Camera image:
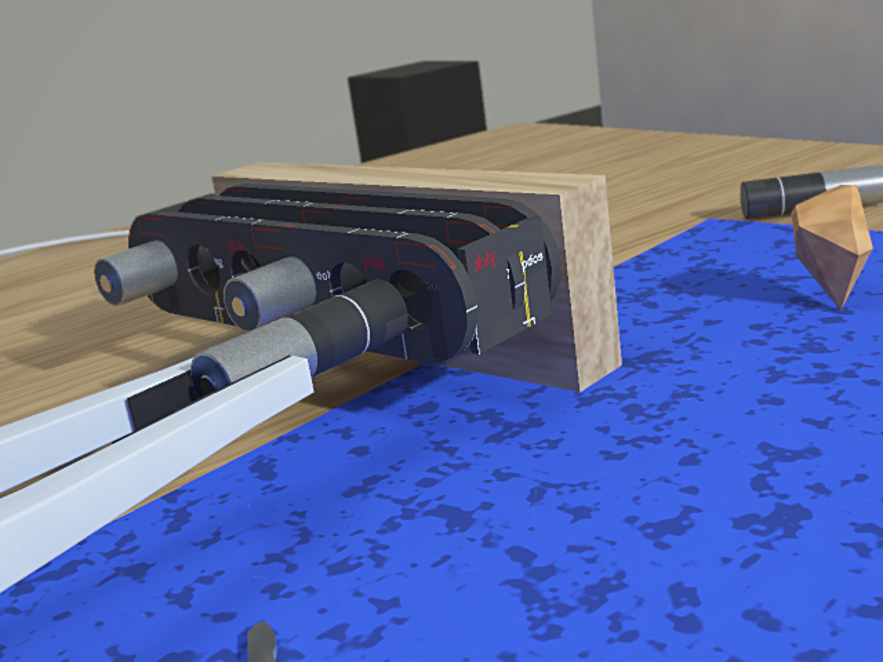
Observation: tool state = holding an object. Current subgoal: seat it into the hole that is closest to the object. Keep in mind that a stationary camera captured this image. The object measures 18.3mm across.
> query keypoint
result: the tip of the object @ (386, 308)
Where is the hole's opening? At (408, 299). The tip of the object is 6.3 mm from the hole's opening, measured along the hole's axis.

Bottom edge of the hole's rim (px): (422, 328)
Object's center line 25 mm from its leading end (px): (324, 335)
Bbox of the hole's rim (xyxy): [386, 269, 432, 329]
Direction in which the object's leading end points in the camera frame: [0.65, -0.32, 0.69]
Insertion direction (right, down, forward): [0.65, -0.33, 0.69]
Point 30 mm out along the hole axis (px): (336, 333)
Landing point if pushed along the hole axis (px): (400, 301)
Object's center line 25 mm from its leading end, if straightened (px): (325, 336)
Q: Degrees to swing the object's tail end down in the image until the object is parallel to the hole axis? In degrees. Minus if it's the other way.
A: +1
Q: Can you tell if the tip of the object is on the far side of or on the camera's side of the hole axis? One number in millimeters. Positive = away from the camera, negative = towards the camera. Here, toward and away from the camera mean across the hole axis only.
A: +3.8
